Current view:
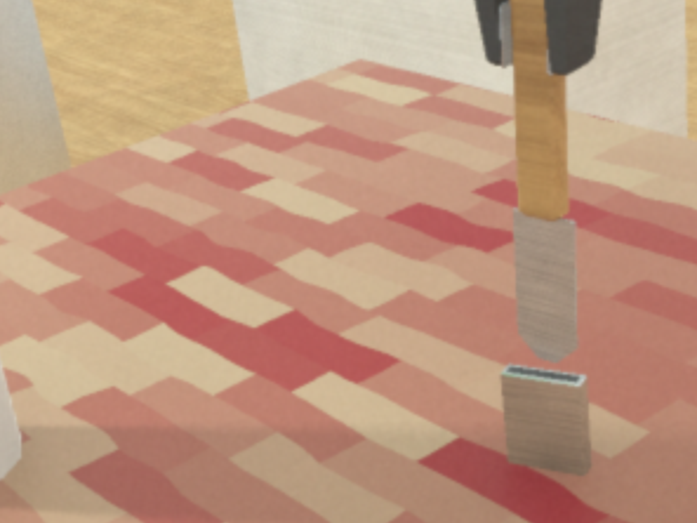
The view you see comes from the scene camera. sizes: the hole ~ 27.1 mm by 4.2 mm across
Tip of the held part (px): [547, 360]
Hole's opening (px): [543, 374]
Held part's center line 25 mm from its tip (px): [546, 298]
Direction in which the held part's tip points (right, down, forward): [0.11, 0.86, 0.50]
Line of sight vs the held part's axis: 60 degrees
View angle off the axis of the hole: 60 degrees
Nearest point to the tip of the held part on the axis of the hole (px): [542, 363]
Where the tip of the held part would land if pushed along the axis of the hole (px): [548, 371]
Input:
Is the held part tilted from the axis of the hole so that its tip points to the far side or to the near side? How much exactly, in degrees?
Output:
0 degrees
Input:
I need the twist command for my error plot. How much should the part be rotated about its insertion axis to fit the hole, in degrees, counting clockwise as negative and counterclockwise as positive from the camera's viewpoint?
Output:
11°
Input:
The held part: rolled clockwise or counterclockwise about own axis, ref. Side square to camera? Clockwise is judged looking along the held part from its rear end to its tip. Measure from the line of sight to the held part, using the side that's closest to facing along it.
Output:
Clockwise
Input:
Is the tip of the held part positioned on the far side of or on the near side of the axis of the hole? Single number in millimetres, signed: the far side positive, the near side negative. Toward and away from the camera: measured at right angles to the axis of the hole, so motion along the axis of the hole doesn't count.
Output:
2
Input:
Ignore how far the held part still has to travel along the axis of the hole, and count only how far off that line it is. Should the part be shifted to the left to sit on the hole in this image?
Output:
Yes
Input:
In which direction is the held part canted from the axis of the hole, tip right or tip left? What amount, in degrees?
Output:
2 degrees left
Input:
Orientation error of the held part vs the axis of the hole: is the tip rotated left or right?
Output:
Left
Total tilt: 2 degrees
